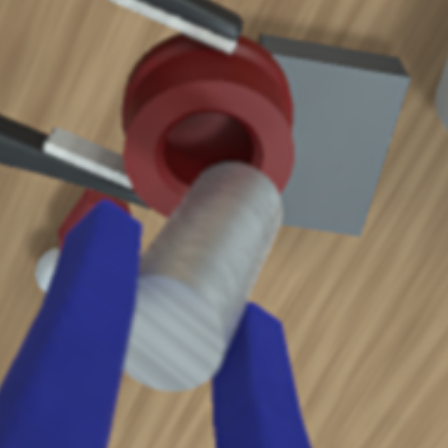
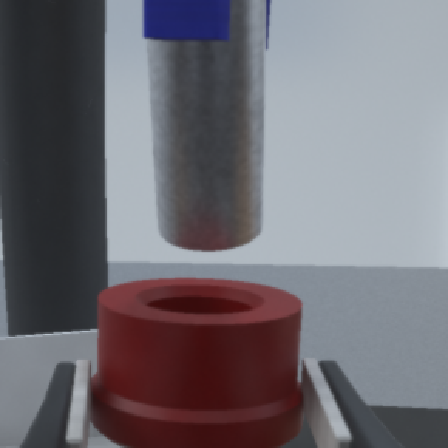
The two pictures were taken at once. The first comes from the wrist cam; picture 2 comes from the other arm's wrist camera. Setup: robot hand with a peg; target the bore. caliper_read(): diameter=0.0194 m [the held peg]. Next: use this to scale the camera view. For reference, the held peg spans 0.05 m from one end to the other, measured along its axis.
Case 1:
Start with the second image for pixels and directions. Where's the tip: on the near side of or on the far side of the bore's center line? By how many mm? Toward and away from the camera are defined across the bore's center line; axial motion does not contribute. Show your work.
The second image: tip at (210, 225), bore at (199, 298)
The first image: tip at (235, 207), bore at (208, 157)
Let g be the gap along the axis, d the offset away from the second image's camera, and s the offset to the right in the second image
s ≈ 1.4 mm
In the second image it looks 13.5 mm out along the axis: 0.97 g + 0.23 d = 13.5
In the first image it looks 5.0 mm across the axis (right is positive): 0.87 d - 0.5 s = 5.0
Solving: g = 12.4 mm, d = 6.6 mm
Answer: 6.6 mm to the far side
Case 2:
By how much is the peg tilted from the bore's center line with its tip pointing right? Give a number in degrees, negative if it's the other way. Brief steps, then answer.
Tip at (210, 225)
30 mm back along its center line: (206, 64)
If it were straight, that would be at (216, 55)
The difference has a component of 9.9 px left
At about 5.86 px/mm, that's 9.9 / 5.86 = 1.7 mm
Its back end leans asin(1.7 / 30) = 3° that way, so its tip points right
Answer: 3
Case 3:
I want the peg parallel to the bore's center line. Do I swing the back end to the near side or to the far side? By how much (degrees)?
20 degrees to the far side
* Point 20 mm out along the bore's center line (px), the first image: (211, 212)
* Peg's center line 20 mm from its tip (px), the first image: (211, 250)
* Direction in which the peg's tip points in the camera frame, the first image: [0.27, -0.22, 0.94]
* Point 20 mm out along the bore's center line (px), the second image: (203, 187)
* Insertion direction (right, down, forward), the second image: [-0.02, 0.97, 0.26]
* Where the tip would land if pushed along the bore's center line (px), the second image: (207, 290)
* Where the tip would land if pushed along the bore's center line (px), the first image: (232, 174)
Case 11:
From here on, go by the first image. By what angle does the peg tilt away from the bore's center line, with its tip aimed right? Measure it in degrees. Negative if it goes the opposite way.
15
